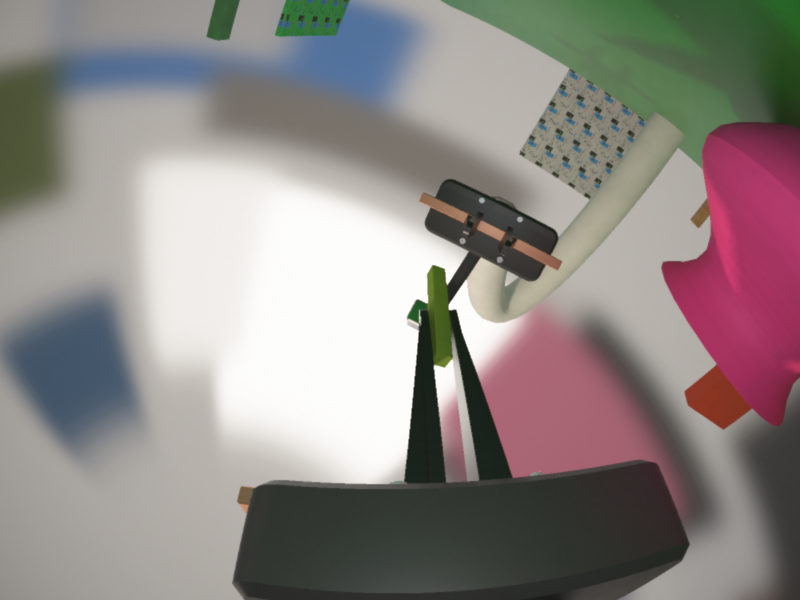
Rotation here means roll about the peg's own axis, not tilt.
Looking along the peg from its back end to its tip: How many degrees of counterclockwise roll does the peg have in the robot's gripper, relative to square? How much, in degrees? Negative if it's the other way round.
-23.1
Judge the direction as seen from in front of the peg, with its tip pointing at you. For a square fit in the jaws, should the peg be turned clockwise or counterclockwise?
clockwise
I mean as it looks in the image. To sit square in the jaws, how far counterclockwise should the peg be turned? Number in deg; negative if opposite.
23.1
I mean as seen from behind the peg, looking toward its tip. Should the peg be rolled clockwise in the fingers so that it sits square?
no
